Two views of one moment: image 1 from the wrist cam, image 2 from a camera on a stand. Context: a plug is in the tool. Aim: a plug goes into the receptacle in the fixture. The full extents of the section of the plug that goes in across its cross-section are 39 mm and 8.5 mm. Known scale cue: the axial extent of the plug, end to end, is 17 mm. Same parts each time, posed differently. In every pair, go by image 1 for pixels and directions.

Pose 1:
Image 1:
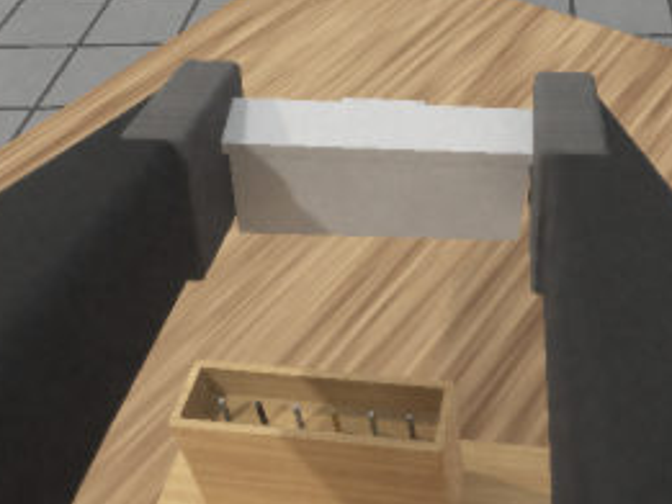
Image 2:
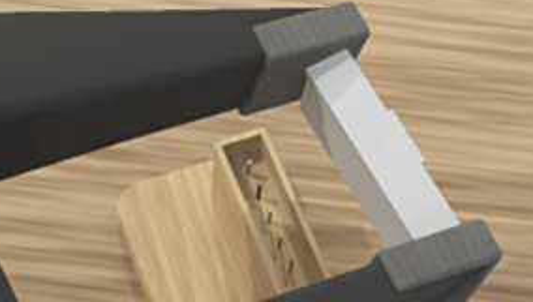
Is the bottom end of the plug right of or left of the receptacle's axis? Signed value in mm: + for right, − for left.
+15.6

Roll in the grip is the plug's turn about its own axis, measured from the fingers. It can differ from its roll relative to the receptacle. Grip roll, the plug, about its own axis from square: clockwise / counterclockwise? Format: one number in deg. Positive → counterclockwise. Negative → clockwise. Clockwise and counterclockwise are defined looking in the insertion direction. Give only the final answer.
+4

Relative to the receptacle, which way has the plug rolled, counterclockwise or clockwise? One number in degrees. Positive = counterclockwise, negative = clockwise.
+9

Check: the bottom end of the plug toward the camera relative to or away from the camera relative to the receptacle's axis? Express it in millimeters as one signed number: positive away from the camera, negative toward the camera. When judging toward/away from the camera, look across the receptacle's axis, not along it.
+7.5

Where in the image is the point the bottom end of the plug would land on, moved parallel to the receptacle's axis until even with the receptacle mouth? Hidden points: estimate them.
(401, 337)

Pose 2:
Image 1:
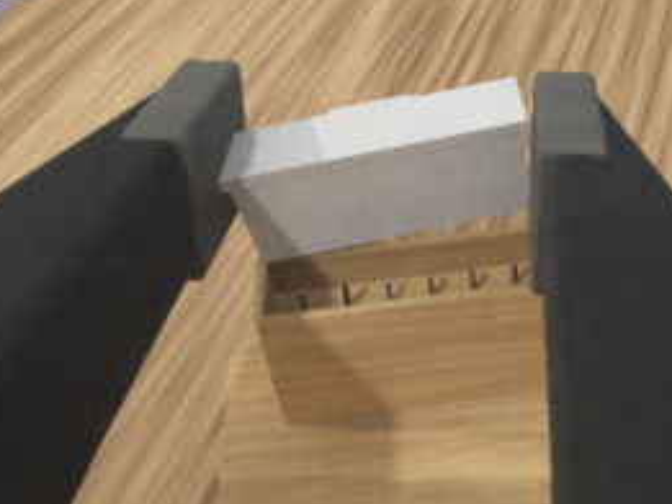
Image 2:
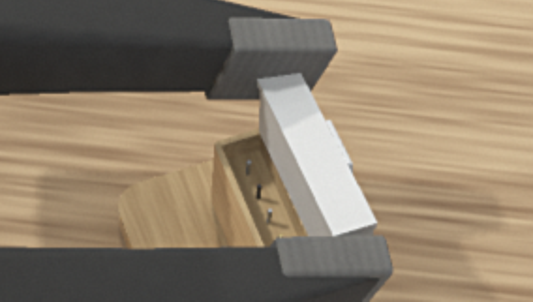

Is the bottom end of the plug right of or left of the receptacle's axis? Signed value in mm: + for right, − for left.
-0.5

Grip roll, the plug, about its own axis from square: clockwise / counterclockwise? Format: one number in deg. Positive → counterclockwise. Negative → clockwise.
+10

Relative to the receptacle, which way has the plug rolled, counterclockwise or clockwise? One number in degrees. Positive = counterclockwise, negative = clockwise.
-1

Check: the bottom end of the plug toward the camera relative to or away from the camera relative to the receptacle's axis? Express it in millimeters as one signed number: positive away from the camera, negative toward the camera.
+8.2

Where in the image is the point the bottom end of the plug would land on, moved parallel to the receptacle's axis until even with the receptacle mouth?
(399, 227)

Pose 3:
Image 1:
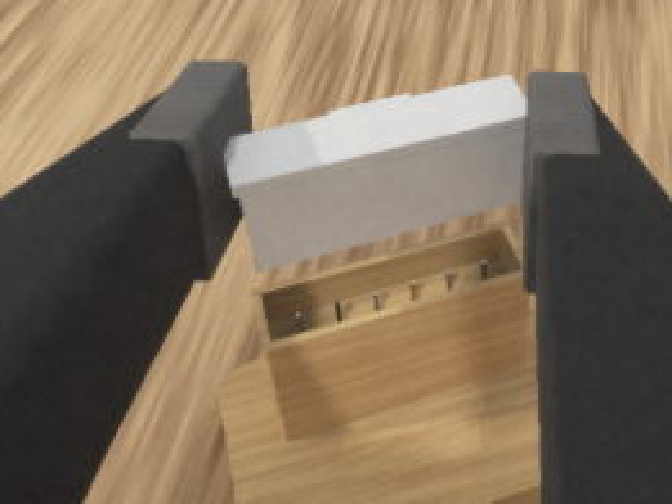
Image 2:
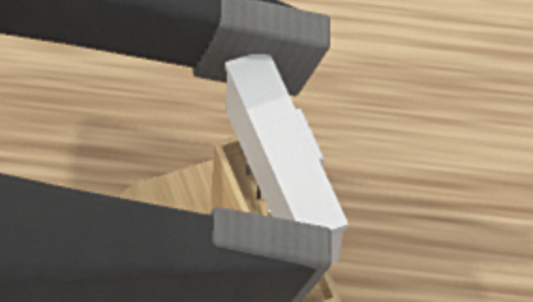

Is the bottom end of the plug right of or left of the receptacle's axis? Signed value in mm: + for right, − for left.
-0.2

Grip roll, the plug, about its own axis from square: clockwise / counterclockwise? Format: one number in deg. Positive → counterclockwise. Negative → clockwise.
+23

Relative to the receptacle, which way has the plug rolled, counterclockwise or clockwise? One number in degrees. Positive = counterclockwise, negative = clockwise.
0

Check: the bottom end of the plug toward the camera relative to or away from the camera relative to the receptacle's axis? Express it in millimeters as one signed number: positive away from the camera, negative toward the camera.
-0.1

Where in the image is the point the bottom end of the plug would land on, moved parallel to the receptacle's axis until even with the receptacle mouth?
(392, 281)

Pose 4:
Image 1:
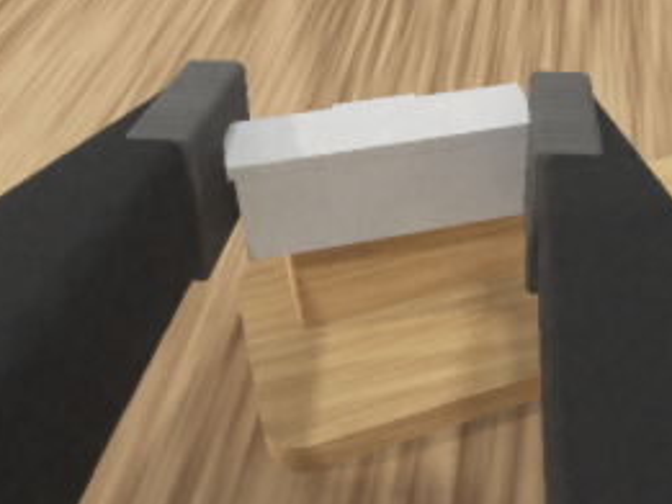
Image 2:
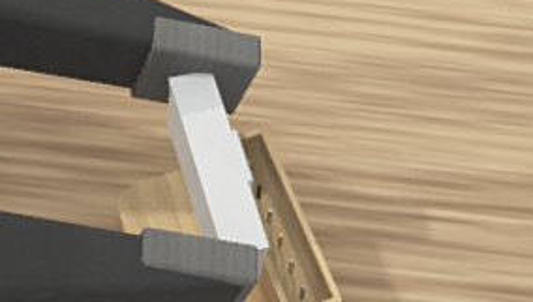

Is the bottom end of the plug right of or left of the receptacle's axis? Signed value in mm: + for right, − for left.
-4.3

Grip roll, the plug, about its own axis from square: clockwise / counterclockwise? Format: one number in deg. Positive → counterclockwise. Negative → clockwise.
+18

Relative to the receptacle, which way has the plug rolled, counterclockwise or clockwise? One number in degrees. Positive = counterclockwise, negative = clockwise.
-5

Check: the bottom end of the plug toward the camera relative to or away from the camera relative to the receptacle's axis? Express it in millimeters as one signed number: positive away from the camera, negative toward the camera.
-12.9

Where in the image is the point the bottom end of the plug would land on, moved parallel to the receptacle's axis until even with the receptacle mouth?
(386, 229)

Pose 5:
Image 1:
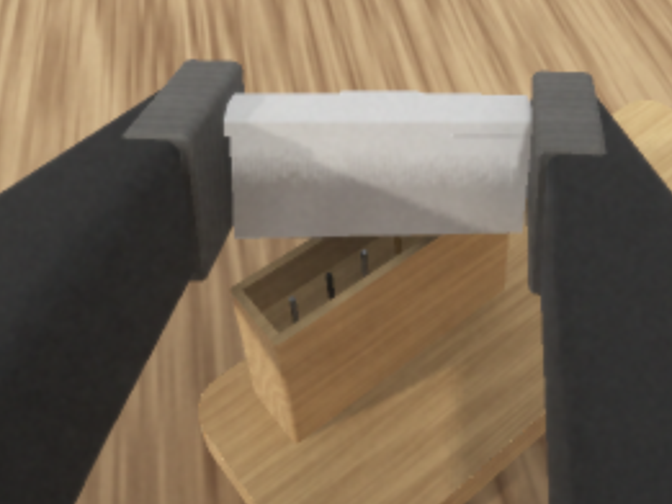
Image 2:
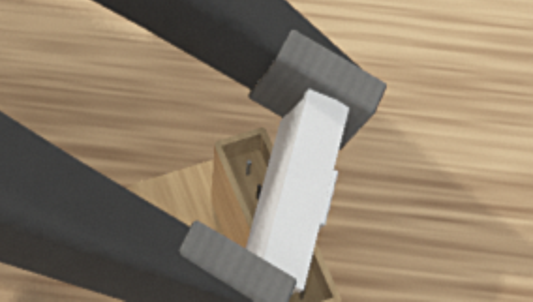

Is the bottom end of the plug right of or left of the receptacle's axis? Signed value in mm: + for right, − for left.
+0.1

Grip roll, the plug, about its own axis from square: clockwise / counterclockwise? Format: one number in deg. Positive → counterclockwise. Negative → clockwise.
+11

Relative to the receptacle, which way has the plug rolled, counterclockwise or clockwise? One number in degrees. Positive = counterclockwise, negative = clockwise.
-35

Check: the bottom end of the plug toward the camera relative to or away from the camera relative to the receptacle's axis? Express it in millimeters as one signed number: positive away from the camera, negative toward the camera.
-0.1

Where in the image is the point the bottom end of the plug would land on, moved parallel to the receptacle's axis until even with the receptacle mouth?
(381, 235)

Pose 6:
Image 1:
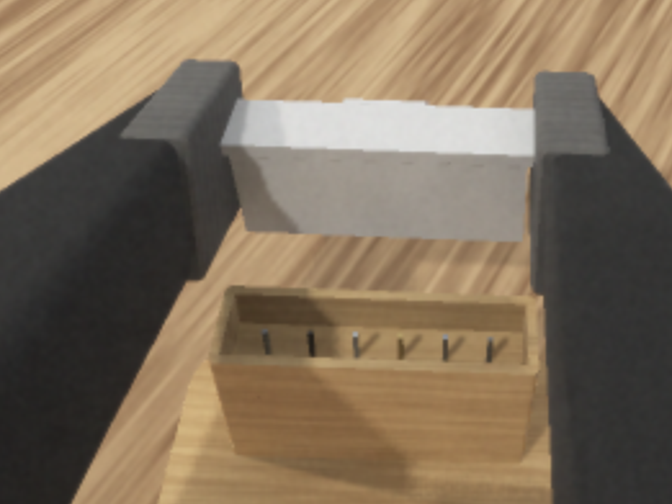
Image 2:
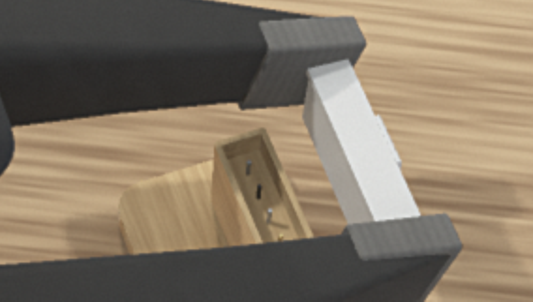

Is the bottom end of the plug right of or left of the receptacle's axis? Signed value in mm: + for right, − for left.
+1.9

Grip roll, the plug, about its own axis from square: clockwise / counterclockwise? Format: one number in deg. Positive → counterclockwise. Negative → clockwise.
0

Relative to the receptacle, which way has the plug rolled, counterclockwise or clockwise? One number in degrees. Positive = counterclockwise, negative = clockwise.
-2

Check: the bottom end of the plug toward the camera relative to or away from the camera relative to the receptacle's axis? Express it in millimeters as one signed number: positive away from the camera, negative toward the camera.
+17.2

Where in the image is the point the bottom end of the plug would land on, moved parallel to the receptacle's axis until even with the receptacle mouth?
(387, 224)
